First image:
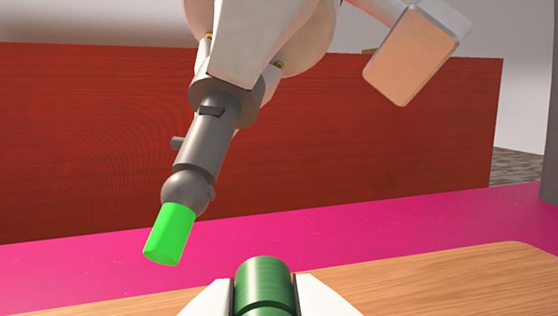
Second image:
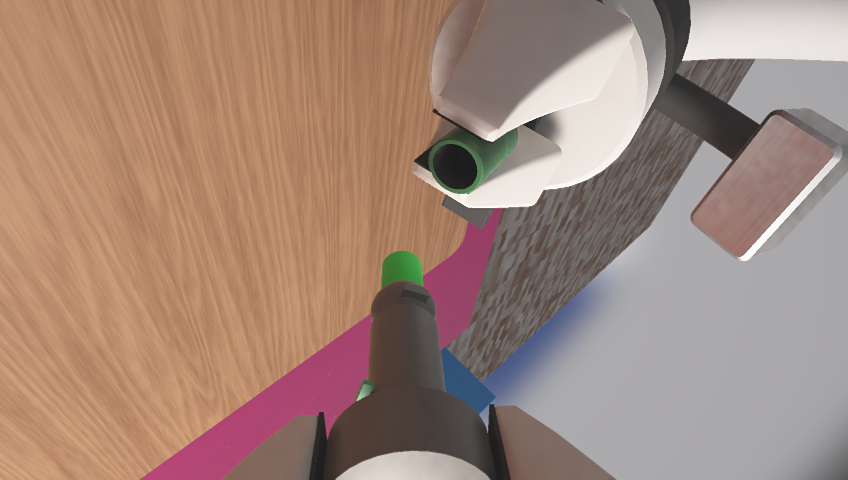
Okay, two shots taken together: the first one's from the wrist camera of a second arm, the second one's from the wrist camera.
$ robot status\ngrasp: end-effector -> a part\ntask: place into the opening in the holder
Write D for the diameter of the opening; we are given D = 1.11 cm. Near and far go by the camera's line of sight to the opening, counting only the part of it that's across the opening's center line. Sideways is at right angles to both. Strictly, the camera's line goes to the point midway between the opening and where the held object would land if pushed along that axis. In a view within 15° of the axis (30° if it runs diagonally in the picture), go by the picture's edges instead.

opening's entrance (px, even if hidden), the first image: (263, 276)
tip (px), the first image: (160, 258)
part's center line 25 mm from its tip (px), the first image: (192, 180)
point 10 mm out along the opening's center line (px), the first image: (262, 249)
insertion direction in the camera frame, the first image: [0.06, 0.45, -0.89]
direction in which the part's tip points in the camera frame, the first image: [-0.21, 0.79, -0.57]
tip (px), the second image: (401, 267)
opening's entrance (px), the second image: (454, 167)
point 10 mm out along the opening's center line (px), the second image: (434, 185)
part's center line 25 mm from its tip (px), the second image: (404, 328)
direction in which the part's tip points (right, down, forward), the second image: [-0.05, -0.46, 0.88]
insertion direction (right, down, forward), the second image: [0.47, -0.49, 0.73]
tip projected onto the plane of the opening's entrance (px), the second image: (418, 249)
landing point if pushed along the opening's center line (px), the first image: (152, 283)
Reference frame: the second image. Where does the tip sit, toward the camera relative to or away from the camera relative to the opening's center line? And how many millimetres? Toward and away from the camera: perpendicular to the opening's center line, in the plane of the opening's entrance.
25.7 mm away
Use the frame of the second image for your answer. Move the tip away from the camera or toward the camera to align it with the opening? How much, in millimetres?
25.7 mm toward
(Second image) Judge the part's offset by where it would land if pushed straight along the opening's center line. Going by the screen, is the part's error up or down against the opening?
The error is down on the screen.
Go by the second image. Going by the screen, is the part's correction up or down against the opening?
The correction is up on the screen.
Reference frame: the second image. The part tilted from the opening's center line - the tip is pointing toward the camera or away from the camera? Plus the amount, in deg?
25° away
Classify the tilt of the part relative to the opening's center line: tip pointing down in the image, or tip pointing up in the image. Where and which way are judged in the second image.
up
